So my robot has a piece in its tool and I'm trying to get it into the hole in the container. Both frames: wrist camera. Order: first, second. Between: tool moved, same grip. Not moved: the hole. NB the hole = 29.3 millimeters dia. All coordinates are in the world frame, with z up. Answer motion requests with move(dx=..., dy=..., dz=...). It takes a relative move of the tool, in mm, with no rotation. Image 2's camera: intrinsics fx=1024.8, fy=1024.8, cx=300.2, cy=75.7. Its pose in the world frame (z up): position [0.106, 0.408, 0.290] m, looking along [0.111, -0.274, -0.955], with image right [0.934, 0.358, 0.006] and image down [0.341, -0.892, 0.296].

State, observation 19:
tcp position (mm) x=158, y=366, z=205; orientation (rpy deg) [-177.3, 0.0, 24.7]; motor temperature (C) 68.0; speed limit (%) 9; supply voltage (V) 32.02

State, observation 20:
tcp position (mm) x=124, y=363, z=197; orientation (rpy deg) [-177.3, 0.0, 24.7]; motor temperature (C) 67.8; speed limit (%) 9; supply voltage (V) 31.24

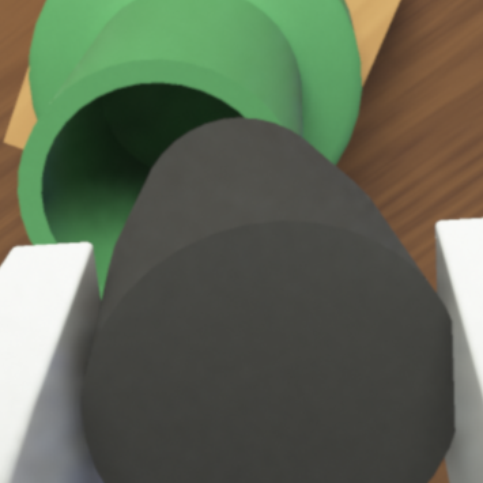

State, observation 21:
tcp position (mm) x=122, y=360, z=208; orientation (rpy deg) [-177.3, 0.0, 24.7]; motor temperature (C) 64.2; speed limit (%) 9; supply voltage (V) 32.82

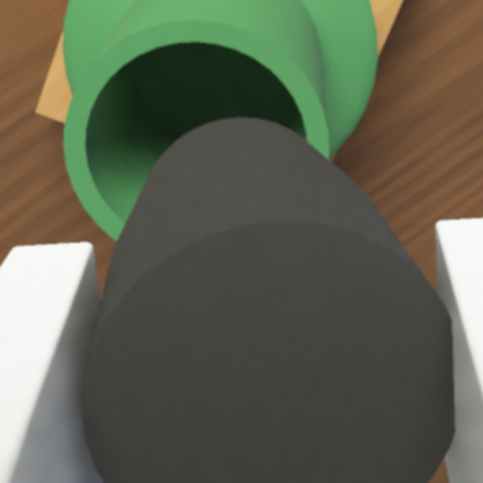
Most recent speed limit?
9%

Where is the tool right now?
x=122, y=360, z=208
